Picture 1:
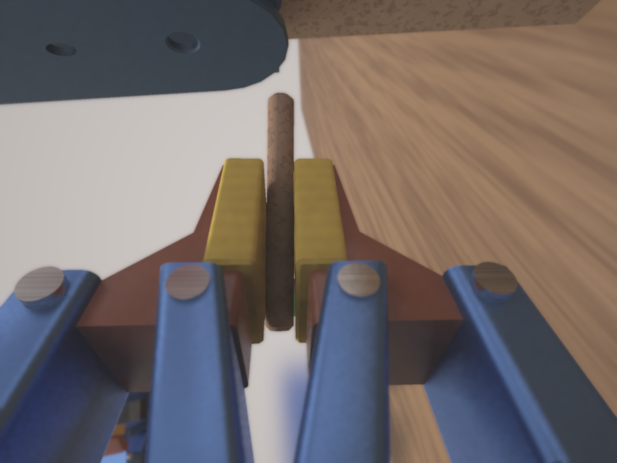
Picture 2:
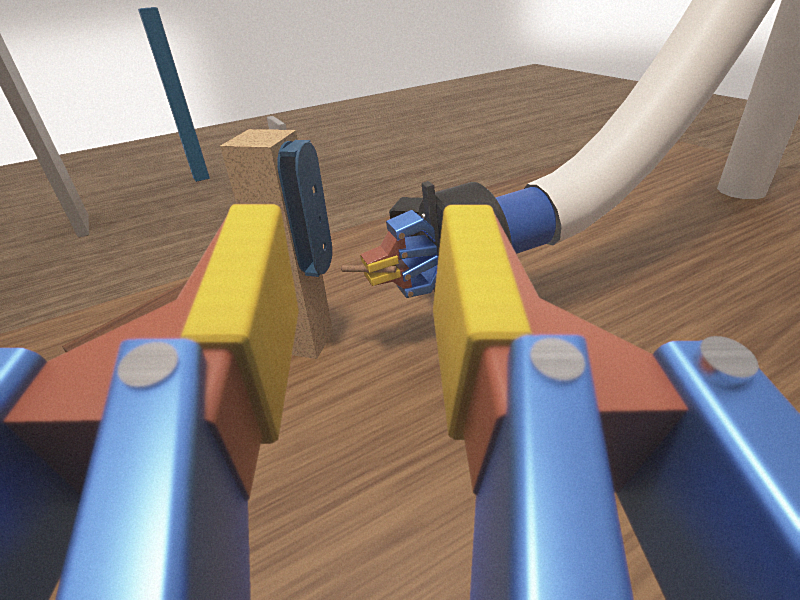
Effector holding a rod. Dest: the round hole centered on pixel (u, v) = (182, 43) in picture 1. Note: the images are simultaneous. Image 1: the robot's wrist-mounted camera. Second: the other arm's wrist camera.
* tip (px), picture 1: [281, 97]
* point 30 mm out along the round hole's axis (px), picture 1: [190, 203]
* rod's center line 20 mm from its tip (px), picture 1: [280, 204]
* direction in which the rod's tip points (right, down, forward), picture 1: [0.00, -0.99, 0.15]
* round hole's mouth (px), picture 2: [324, 246]
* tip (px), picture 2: [342, 268]
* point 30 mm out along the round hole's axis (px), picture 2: [364, 249]
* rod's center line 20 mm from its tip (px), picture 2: [367, 268]
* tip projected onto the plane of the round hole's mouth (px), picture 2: [327, 267]
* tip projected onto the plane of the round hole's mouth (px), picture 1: [276, 41]

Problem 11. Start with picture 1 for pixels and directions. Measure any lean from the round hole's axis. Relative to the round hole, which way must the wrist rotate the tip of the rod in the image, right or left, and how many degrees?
Left, 5 degrees

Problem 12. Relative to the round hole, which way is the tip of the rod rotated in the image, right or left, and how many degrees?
Right, 5 degrees

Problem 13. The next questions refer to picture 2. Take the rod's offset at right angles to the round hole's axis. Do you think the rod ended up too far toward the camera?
No

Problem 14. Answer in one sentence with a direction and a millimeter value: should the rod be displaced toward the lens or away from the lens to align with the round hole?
It should be displaced 8.4 mm toward the lens.

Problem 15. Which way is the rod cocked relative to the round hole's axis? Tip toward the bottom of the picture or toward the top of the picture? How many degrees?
4 deg down

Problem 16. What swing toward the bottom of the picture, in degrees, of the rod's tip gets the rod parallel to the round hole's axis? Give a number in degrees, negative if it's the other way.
-4
